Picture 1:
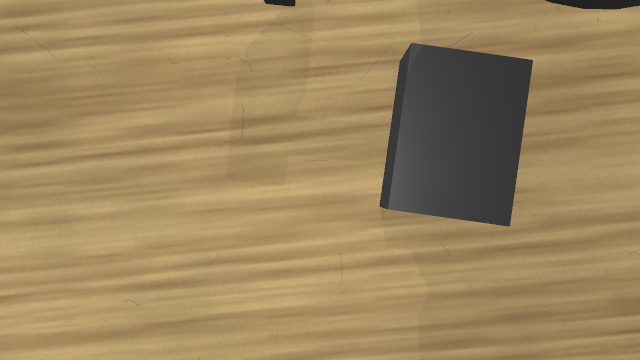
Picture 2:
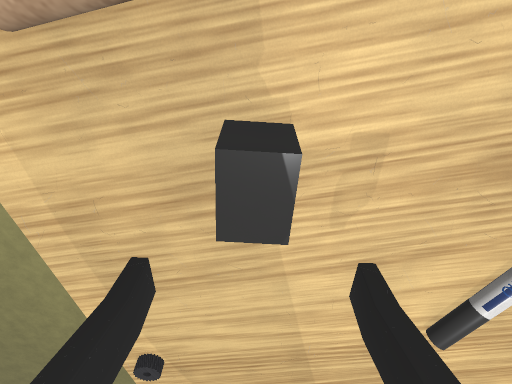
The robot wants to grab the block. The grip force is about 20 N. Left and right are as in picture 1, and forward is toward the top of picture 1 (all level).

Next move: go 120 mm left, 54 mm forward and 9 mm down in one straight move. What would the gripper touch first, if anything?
Nothing
